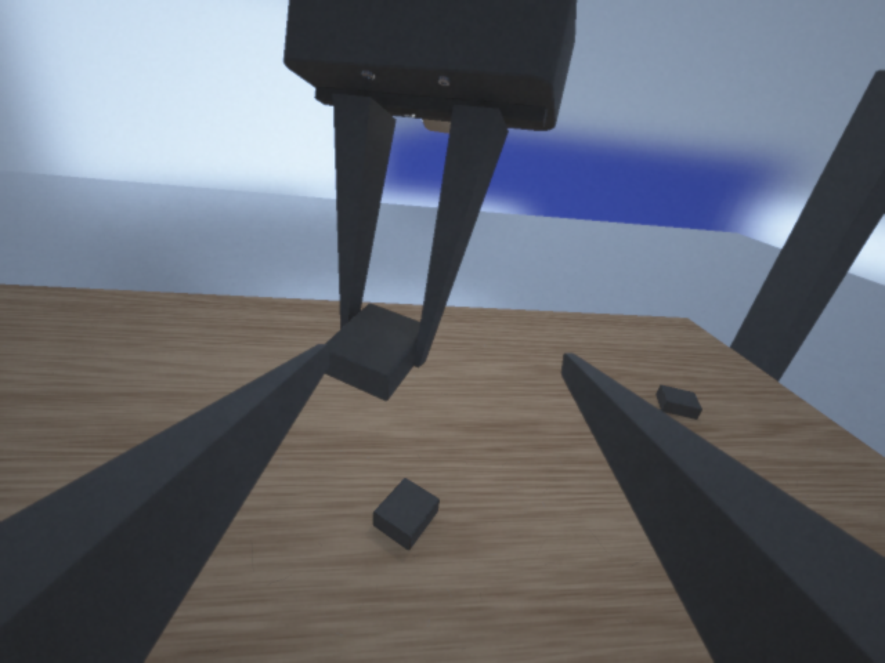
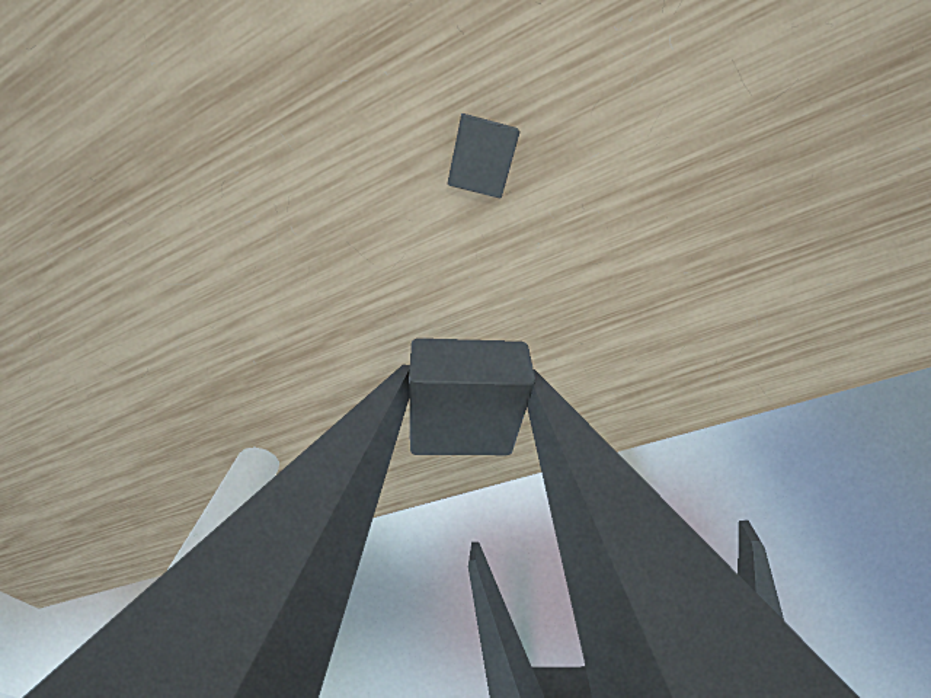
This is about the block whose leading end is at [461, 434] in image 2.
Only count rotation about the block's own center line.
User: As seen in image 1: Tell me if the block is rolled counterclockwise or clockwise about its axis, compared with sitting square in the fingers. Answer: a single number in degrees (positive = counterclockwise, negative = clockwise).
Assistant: -5
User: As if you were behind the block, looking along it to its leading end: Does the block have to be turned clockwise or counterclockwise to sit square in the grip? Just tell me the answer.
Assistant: clockwise
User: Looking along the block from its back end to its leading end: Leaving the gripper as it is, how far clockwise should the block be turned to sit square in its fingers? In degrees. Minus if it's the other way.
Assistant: 5
